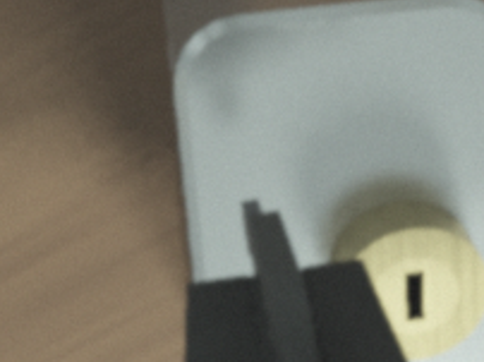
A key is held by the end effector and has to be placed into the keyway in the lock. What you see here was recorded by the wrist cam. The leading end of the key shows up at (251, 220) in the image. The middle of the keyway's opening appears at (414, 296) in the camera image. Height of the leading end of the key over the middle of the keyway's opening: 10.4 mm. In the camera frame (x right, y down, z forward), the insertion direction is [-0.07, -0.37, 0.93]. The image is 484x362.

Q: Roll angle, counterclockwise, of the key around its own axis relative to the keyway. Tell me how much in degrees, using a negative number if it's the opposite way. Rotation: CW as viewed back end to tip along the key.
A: 2
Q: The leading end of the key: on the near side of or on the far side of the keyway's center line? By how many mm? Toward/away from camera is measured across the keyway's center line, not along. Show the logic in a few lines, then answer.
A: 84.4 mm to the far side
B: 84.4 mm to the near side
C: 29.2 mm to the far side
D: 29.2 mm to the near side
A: Tip at (251, 220), keyway at (414, 296)
Gap along the axis ≈ 10.4 mm
Pushed straight in, it lands at (243, 188)
Its miss has a component of 156.4 px to the near side
Scale that way ≈ 5.35 px/mm
Offset = 156.4 / 5.35 = 29.2 mm
=> D
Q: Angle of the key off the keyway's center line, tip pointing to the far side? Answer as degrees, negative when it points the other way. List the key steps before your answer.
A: Tip at (251, 220)
30 mm back along its center line: (276, 308)
If it were straight, that would be at (277, 336)
The difference has a component of 25.2 px to the near side
At about 6.77 px/mm, that's 25.2 / 6.77 = 3.7 mm
Its back end leans asin(3.7 / 30) = 7° that way, so its tip points to the far side
=> 7
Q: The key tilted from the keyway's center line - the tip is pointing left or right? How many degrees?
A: left, 2°
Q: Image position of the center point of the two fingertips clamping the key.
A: (278, 306)
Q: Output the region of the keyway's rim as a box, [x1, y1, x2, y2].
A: [404, 270, 424, 321]
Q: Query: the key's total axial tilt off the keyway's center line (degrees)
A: 7°
